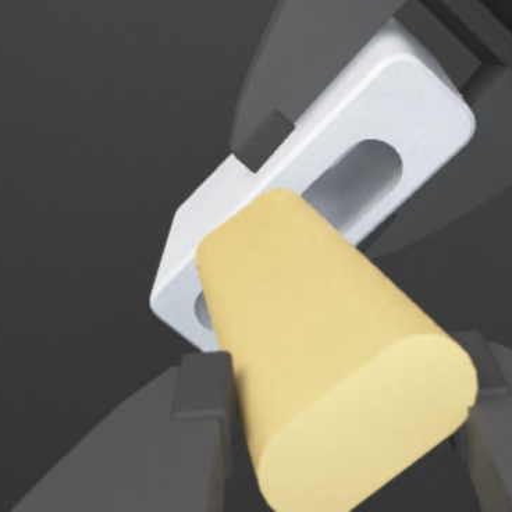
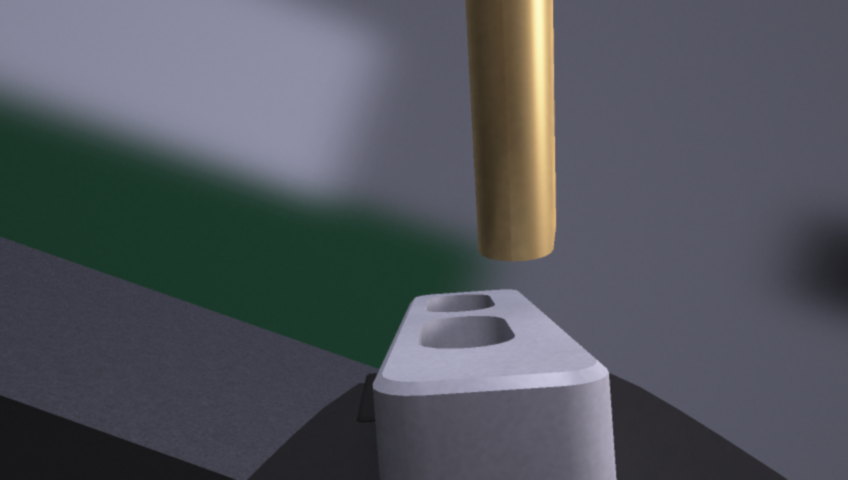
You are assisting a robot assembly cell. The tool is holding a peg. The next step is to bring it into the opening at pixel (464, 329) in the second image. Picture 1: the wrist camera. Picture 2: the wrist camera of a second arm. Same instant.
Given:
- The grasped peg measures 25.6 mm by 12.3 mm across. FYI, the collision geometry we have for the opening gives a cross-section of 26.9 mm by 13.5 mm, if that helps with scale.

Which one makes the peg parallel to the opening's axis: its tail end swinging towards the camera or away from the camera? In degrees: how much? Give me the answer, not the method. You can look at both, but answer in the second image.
Away, 16°

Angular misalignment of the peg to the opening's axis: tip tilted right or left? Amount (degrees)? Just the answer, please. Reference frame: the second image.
Left, 1°

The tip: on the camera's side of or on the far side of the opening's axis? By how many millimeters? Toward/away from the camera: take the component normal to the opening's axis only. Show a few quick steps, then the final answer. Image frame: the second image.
The second image: tip at (519, 236), opening at (464, 329)
The first image: tip at (252, 237), opening at (347, 191)
Let g be the gap along the axis, d the offset away from the second image's camera, and s the offset to the right in the second image
s ≈ 9.9 mm
In the second image it looks 15.5 mm out along the axis: 0.99 g + 0.17 d - 0.01 s = 15.5
In the first image it looks -20.3 mm across the axis (right is positive): -0.85 d - 0.53 s = -20.3
Solving: g = 12.7 mm, d = 17.7 mm
Answer: Far side, 17.7 mm

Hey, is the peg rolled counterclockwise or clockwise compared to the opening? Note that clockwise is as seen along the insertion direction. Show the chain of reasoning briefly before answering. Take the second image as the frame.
Across its tip, its midline runs from (484, 236) to (554, 236)
Matched to the opening, that would run from (484, 239) to (554, 234)
So it's rolled about 13° clockwise
Answer: Clockwise

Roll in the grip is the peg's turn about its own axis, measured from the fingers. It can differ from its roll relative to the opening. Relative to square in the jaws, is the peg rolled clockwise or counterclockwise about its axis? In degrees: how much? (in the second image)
Counterclockwise, 30°
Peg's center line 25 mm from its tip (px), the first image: (273, 272)
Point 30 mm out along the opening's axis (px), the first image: (359, 256)
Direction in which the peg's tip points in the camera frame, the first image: [-0.16, -0.17, 0.97]
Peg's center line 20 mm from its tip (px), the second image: (515, 121)
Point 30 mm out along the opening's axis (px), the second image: (449, 128)
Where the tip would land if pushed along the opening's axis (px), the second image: (524, 309)
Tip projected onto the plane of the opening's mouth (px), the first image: (254, 211)
